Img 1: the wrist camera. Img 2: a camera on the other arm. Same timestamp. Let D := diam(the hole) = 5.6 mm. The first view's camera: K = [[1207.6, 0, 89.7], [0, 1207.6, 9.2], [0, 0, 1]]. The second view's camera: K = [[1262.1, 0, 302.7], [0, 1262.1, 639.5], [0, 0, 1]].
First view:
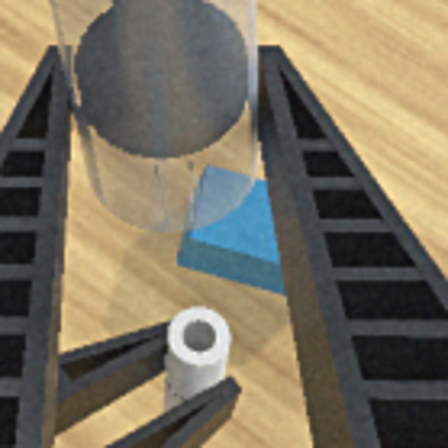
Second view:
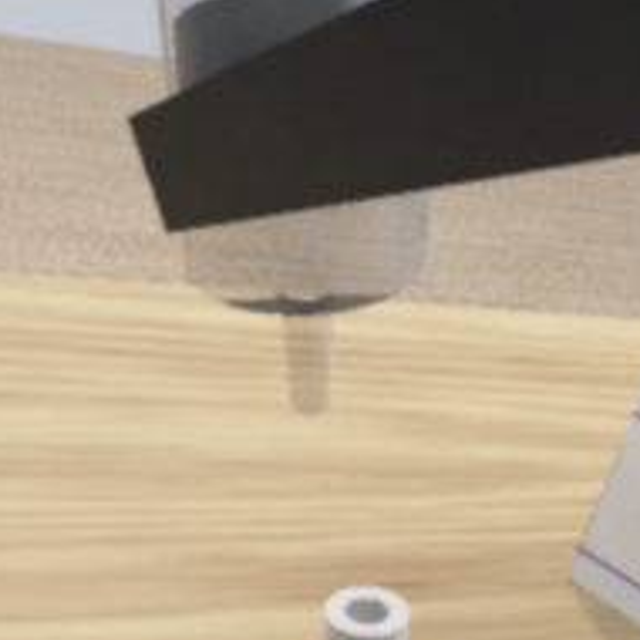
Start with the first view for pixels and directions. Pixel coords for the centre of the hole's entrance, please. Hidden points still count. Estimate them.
(199, 335)
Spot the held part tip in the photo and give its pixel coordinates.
(178, 217)
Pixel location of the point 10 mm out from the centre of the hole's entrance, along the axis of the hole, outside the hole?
(202, 307)
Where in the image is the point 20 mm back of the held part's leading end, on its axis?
(169, 141)
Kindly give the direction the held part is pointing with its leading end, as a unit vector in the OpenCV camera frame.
[0.12, 0.64, 0.76]
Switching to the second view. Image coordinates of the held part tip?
(310, 405)
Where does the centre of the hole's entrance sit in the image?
(367, 610)
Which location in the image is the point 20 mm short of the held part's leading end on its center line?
(304, 222)
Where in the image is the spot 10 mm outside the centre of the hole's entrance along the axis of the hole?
(372, 539)
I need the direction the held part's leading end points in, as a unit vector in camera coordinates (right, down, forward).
[0.03, 0.75, 0.66]
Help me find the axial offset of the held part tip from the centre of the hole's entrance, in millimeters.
26.4
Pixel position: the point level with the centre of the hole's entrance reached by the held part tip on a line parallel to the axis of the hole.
(303, 608)
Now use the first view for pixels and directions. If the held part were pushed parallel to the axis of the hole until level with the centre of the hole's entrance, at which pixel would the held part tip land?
(172, 299)
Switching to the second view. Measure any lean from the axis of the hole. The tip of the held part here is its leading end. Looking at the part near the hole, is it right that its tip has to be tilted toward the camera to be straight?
Yes
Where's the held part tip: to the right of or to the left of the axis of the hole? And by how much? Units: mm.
7.5 mm left
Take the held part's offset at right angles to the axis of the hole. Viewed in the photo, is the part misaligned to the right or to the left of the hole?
Left
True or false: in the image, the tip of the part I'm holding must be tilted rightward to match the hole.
False
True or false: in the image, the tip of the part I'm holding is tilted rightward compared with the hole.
True
